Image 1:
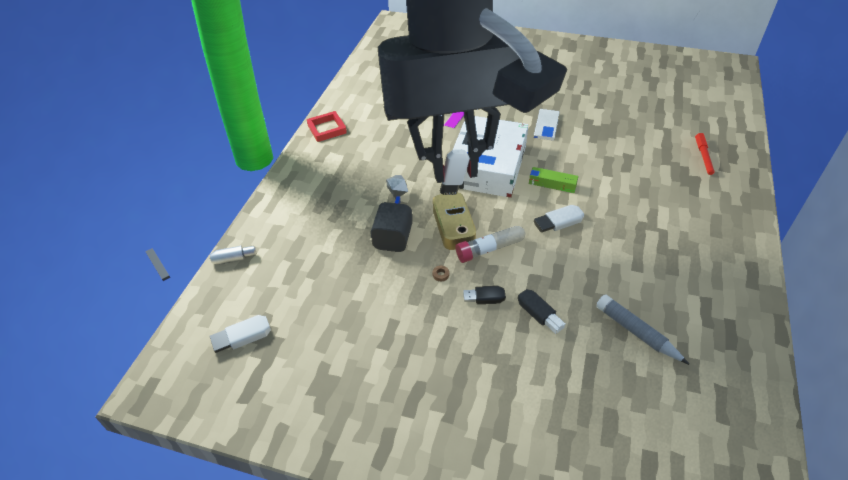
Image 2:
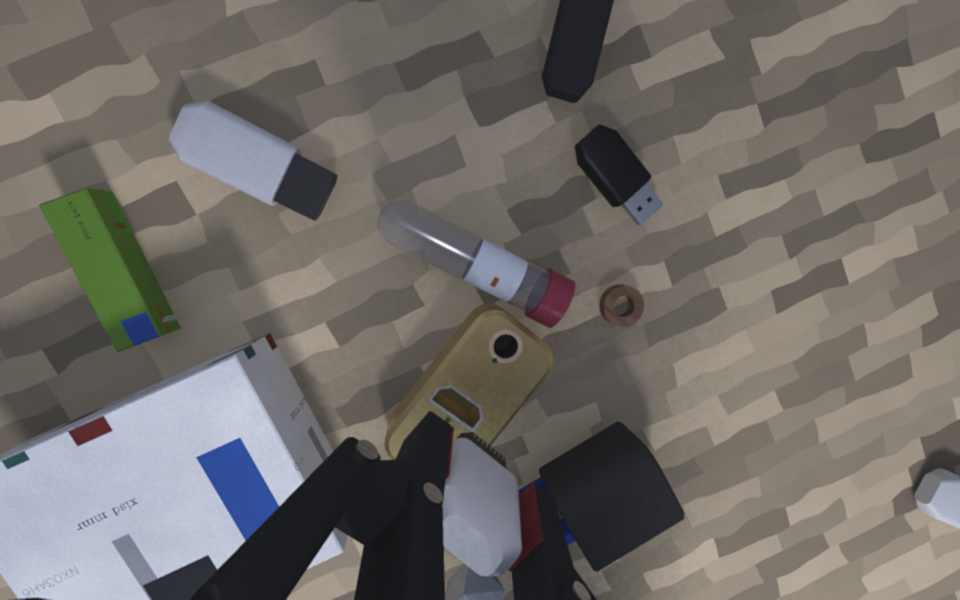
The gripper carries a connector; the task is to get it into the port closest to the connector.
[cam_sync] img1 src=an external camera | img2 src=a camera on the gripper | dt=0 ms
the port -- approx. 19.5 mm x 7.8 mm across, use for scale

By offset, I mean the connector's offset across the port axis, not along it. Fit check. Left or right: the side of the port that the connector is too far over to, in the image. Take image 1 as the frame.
Left
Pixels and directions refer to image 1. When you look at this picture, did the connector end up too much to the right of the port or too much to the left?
left
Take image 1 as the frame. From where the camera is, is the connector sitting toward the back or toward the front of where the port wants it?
front
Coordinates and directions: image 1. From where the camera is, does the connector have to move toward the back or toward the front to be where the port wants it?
back
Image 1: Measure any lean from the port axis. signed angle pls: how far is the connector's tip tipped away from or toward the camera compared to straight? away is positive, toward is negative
-3.9°
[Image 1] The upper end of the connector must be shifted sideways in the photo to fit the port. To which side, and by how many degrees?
Left, 11.2°
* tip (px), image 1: (448, 193)
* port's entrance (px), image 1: (455, 211)
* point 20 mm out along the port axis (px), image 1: (455, 197)
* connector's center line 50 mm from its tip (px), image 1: (458, 155)
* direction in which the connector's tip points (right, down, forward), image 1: [-0.17, 0.71, 0.68]
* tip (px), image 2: (482, 453)
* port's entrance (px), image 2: (458, 406)
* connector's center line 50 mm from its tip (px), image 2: (470, 534)
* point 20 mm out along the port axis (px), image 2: (463, 427)
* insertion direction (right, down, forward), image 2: [-0.12, -0.14, 0.98]
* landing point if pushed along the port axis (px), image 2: (473, 419)
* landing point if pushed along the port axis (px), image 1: (448, 211)
